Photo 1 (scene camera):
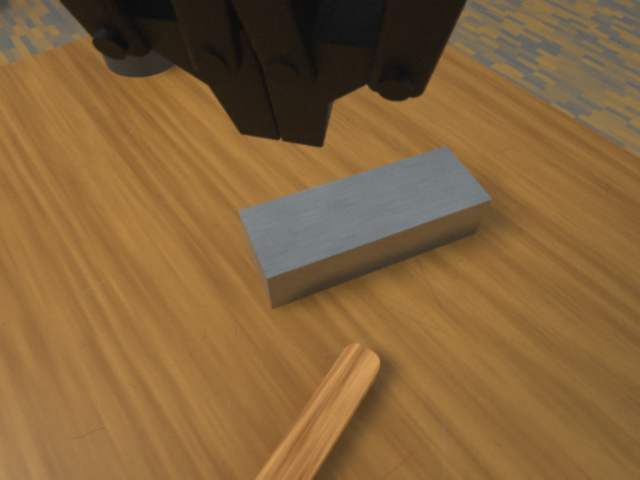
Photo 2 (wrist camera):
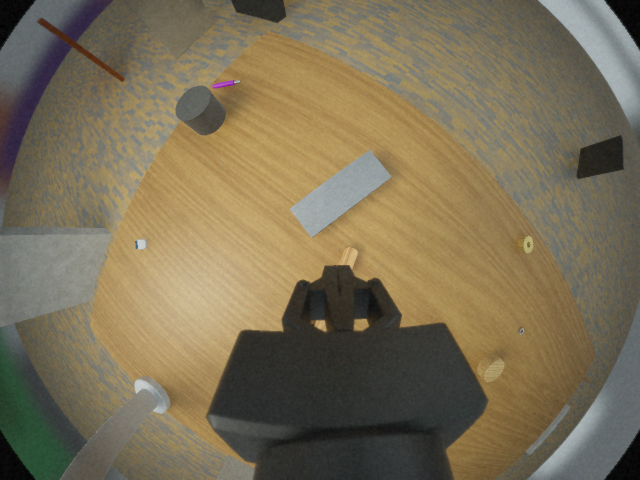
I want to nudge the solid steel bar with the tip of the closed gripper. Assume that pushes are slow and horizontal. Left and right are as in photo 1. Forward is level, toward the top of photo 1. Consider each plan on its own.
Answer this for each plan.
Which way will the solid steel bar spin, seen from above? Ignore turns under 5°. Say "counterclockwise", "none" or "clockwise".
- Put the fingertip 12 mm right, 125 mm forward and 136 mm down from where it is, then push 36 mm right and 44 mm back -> clockwise
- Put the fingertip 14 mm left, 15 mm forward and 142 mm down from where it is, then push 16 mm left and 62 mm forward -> clockwise
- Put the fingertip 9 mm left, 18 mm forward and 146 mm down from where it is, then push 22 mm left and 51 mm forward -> clockwise
